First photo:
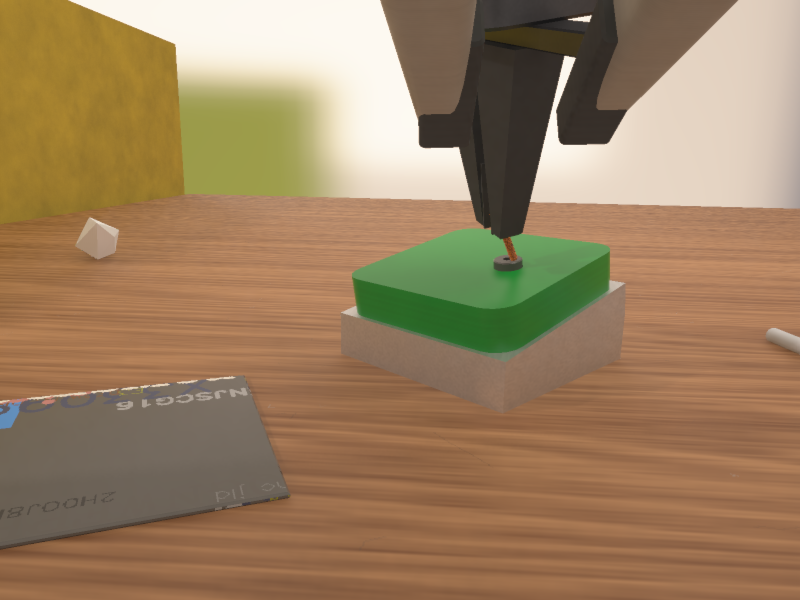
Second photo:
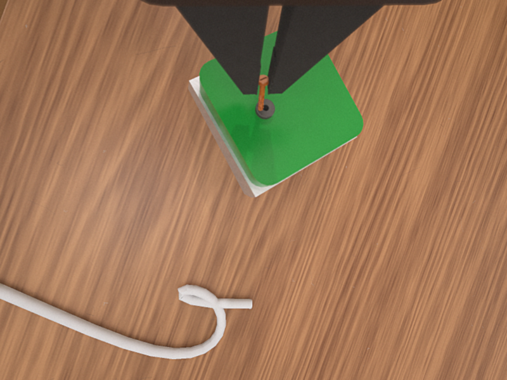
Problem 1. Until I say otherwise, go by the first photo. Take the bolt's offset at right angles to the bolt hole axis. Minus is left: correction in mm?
-2.3 mm
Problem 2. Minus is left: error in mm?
2.3 mm
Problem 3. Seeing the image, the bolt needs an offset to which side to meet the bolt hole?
The left
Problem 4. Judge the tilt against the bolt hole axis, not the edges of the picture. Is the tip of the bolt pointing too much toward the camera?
No
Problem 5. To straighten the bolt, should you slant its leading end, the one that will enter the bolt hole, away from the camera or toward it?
toward
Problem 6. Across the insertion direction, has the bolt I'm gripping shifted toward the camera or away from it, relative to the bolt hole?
It has shifted toward the camera.
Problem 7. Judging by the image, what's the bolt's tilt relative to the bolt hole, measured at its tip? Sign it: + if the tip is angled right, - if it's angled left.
14°
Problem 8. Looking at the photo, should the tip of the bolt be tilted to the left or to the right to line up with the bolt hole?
To the left.
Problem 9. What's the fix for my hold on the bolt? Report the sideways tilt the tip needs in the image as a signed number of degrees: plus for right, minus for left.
-14°
